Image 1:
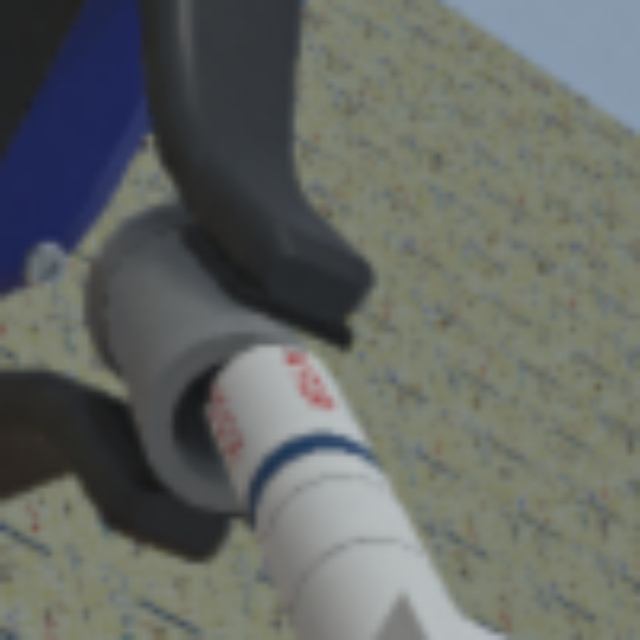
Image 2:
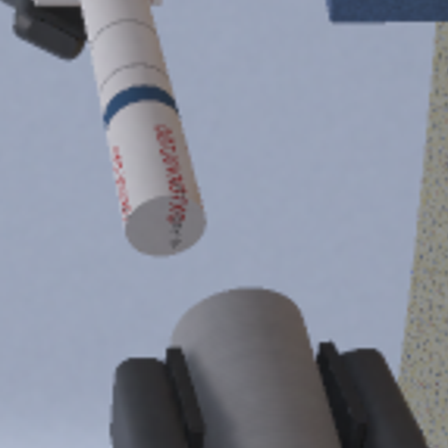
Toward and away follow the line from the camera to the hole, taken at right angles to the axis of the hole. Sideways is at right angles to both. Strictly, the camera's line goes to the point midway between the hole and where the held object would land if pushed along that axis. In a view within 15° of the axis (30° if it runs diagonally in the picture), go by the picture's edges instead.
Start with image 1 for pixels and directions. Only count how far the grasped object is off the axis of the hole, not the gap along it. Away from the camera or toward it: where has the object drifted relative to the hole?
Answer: Toward it
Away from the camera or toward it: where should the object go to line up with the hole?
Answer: Away from it
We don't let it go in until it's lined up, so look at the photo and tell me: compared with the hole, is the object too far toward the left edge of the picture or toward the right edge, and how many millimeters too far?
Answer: Toward the right edge, 3.0 mm
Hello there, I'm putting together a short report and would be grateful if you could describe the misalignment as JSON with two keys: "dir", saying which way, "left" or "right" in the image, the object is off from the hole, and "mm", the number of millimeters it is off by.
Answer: {"dir": "right", "mm": 3.0}
